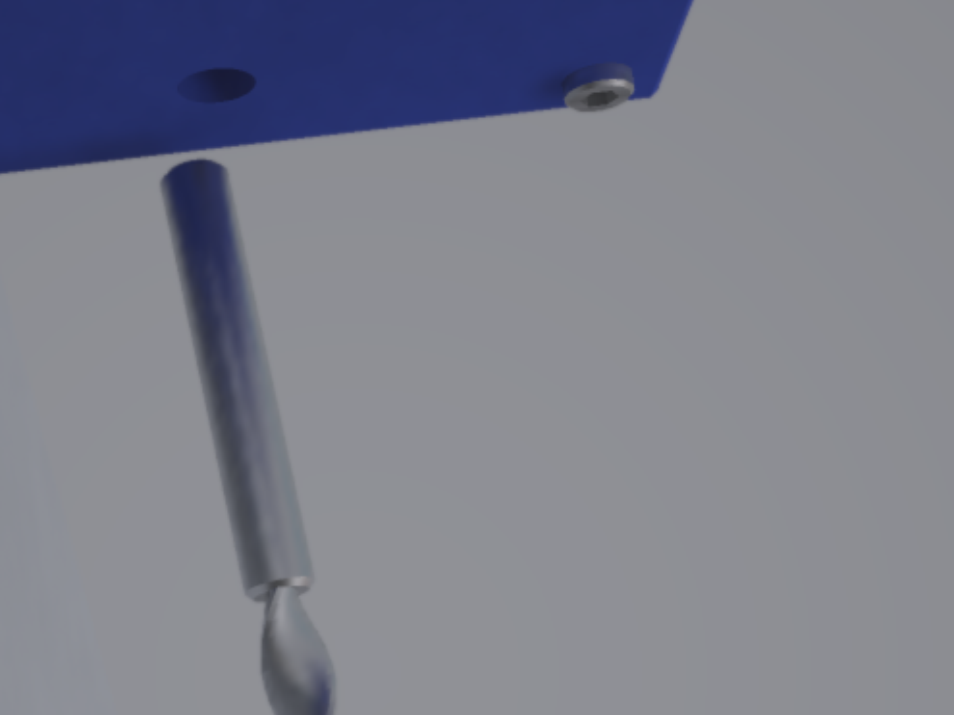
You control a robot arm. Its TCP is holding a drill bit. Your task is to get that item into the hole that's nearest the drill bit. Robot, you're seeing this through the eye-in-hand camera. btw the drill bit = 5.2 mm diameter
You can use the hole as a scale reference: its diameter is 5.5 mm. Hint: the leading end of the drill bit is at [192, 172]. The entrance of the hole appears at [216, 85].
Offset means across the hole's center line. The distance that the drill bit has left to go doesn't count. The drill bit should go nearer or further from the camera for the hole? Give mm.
Nearer, 8.6 mm.
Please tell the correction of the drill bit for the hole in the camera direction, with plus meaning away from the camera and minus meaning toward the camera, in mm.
-8.6 mm
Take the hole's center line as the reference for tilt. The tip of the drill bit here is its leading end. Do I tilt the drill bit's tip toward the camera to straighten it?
Yes.
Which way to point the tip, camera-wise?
Toward the camera.
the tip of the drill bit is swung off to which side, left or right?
left
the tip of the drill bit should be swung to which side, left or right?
right
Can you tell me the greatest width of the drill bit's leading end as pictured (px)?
55
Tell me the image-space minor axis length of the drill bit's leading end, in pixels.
25
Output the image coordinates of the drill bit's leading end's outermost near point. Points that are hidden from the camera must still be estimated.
[191, 160]
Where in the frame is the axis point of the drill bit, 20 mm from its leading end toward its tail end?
[246, 426]
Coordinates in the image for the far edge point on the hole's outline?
[218, 102]
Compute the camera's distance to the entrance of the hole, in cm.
13.2 cm
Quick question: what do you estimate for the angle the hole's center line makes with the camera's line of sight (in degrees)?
66
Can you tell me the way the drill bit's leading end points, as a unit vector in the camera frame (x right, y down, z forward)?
[-0.21, -0.97, 0.16]
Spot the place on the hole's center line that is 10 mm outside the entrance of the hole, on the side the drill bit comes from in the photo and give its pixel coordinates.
[232, 224]
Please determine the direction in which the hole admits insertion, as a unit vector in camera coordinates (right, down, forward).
[-0.12, -0.99, 0.10]
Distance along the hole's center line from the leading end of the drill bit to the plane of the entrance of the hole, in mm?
2.7 mm
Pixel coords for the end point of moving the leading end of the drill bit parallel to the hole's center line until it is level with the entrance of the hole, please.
[188, 138]
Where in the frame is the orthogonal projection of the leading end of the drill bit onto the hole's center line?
[220, 122]
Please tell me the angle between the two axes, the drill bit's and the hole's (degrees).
6
